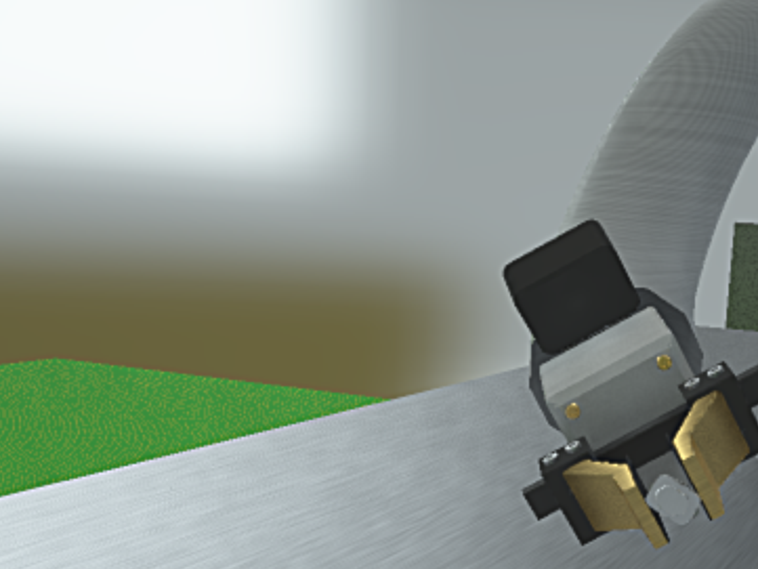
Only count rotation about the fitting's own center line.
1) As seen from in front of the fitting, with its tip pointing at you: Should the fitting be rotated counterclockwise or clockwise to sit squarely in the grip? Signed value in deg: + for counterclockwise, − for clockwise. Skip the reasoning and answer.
-31
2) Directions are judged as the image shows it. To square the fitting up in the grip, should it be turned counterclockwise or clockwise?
Clockwise
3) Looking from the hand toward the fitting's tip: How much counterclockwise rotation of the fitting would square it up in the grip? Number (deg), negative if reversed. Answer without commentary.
+31
